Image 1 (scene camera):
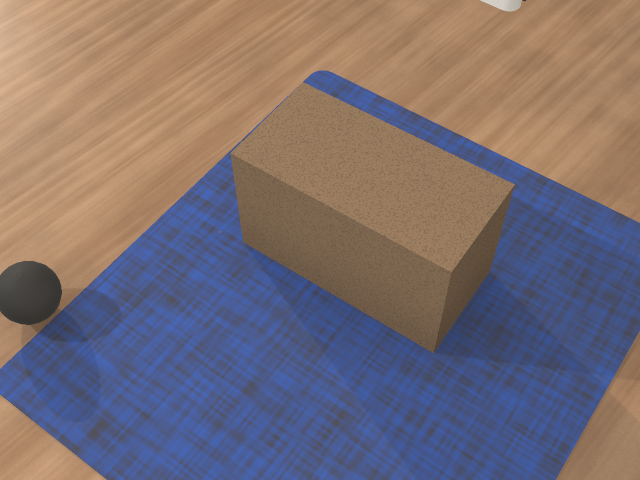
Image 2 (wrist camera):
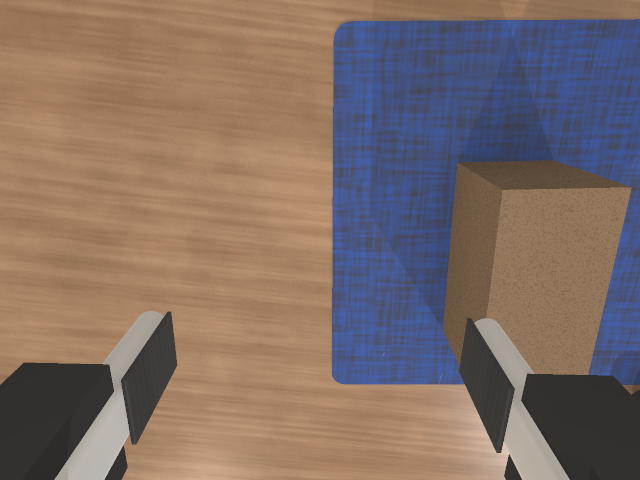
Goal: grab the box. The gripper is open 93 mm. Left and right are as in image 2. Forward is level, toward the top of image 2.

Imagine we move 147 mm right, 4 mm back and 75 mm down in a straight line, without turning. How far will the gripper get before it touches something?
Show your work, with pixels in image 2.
Path of the gripper's tip: [318, 341] to [622, 262]
Height above the table: 132 mm to 57 mm
After 142 mm, a finger hits the box at [495, 247].
Answer: About 142 mm
